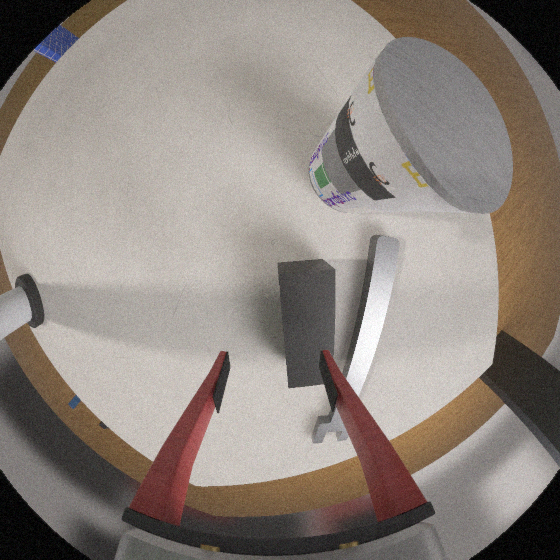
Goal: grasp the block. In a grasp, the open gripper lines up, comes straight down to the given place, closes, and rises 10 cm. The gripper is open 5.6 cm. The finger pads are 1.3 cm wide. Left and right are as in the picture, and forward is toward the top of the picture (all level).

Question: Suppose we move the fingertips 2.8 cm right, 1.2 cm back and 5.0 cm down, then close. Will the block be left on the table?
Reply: No.

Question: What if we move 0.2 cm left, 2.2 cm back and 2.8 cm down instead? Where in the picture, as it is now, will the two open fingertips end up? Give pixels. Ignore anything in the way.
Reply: [236, 359] and [307, 359]

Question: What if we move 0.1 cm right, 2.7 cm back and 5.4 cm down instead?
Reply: [244, 347] and [306, 346]

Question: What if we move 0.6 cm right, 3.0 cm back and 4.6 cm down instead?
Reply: [249, 354] and [312, 353]

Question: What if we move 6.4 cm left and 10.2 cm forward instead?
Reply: [118, 199] and [202, 184]
